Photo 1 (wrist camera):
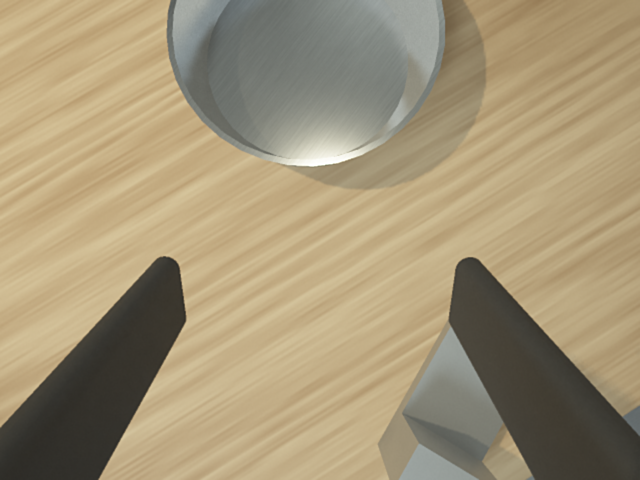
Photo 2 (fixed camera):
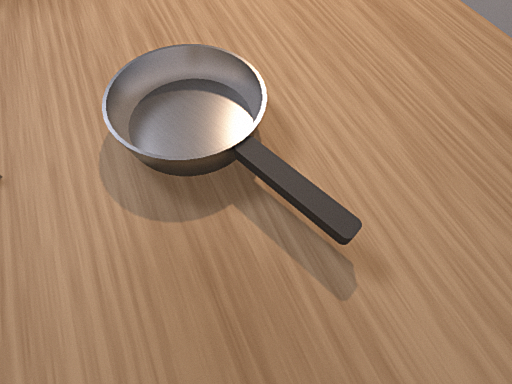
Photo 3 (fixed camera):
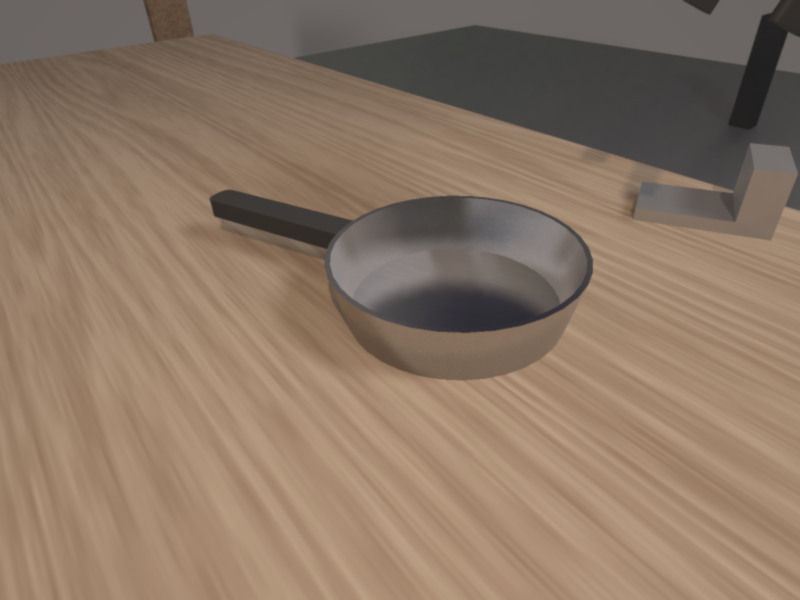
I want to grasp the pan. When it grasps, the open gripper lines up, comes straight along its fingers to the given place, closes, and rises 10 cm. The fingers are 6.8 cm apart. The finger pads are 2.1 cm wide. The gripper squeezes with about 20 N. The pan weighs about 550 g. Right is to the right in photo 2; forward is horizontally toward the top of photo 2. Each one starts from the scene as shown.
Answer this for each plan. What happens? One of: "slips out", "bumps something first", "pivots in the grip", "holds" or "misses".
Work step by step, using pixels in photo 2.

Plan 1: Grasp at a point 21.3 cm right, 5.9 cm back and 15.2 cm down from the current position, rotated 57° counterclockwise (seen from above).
Open fingertips: (230, 136) and (281, 172)
Their height above the table: 0.9 cm
Way in: a finger hits the pan at (271, 174).
Answer: bumps something first

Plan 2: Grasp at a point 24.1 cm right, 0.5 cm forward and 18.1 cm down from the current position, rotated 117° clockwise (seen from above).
Open fingertips: (254, 114) and (303, 139)
Their height above the table: -2.0 cm
Way in: a finger hits the table at (317, 118).
Answer: bumps something first
